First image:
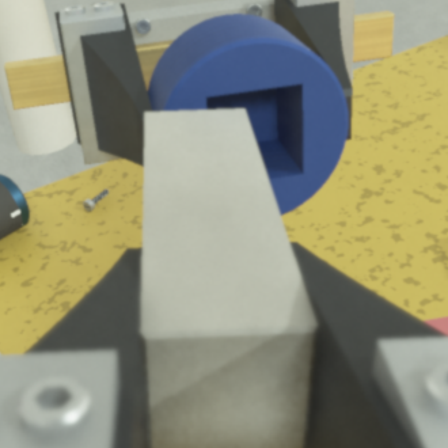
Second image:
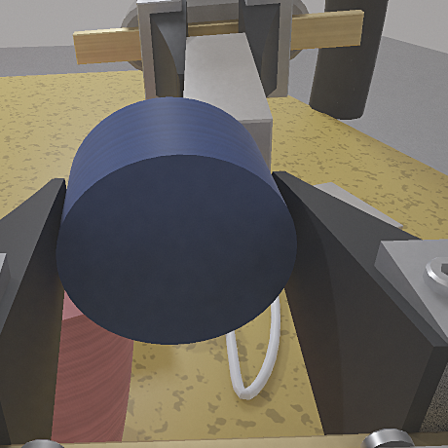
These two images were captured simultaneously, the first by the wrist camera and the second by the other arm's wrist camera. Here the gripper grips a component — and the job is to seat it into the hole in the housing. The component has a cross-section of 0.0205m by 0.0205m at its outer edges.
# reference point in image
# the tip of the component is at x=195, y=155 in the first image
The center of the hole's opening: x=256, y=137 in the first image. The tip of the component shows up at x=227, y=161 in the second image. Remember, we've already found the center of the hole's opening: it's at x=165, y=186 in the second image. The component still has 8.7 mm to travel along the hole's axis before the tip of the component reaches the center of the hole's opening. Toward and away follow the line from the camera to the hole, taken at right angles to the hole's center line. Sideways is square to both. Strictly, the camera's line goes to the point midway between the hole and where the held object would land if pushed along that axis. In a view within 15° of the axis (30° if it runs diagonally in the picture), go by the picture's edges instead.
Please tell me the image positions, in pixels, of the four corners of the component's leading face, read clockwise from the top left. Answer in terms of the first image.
x=147, y=113, x=241, y=110, x=239, y=195, x=151, y=198
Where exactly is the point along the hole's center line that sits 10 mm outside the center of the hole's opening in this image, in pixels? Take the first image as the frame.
x=267, y=153
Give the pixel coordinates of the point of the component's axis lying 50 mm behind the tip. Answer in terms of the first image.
x=212, y=281
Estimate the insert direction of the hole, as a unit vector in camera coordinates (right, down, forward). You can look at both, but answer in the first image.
[-0.14, -0.50, 0.85]
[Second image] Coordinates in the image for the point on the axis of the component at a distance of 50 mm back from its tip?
x=218, y=88
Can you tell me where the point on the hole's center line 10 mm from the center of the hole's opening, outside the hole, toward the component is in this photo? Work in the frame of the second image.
x=162, y=165
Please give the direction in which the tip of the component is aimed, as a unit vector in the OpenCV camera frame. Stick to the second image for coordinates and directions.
[-0.10, 0.52, -0.85]
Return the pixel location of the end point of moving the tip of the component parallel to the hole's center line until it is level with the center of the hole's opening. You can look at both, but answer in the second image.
x=233, y=179
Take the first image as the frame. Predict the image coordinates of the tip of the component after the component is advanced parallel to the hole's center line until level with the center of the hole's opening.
x=189, y=141
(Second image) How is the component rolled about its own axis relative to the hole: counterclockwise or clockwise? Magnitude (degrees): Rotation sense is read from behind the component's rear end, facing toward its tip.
Clockwise, 4 degrees
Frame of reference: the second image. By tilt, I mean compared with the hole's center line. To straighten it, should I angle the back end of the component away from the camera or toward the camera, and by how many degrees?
Toward the camera, 2 degrees
